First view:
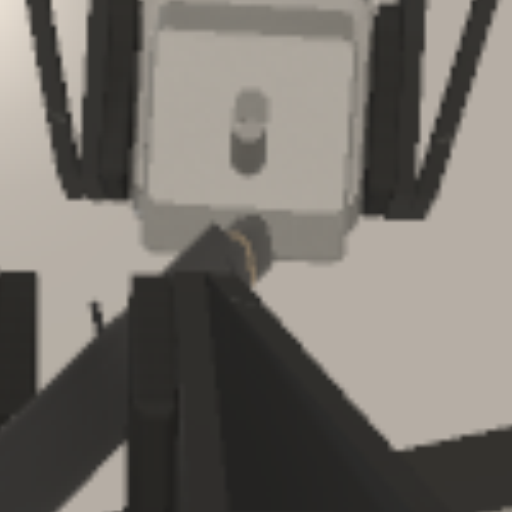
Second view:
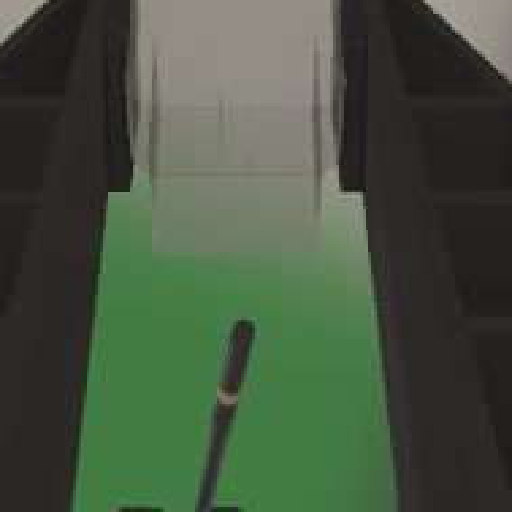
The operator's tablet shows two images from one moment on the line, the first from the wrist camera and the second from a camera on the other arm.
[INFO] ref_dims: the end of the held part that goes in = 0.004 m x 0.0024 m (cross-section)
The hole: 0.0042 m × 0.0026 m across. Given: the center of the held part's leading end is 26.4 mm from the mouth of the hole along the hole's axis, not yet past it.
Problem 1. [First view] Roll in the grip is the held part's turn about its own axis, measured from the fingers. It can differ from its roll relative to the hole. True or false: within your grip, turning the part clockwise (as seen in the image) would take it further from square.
False
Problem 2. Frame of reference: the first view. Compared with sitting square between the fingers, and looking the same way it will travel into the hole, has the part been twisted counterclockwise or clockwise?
counterclockwise
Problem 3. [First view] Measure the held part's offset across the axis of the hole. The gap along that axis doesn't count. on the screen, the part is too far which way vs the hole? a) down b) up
a
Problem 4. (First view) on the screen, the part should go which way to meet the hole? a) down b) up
b
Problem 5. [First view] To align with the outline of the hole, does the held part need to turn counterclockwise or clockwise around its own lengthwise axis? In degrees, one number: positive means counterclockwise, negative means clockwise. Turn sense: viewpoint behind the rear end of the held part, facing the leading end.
-16
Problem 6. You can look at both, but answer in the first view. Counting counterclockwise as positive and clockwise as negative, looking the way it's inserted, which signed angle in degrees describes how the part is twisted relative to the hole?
16°
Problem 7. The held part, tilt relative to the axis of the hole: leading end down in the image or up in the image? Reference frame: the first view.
Down
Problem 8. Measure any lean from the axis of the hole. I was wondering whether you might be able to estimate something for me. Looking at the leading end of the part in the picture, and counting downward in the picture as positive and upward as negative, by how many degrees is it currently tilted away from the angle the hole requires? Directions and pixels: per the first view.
+5°
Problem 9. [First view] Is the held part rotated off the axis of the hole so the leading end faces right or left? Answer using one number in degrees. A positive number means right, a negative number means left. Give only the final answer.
8
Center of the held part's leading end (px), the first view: [254, 243]
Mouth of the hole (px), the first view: [248, 148]
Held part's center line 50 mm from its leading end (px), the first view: [106, 393]
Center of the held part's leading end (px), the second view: [242, 333]
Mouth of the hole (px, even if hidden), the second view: [235, 185]
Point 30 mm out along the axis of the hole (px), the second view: [235, 358]
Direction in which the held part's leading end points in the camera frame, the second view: [0.14, -0.80, -0.59]
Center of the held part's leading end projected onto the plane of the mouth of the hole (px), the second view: [243, 179]
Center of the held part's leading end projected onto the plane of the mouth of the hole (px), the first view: [258, 159]
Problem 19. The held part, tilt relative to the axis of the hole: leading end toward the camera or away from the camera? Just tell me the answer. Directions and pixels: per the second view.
Away
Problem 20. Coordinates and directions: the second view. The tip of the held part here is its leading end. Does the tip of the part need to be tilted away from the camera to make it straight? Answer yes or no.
no
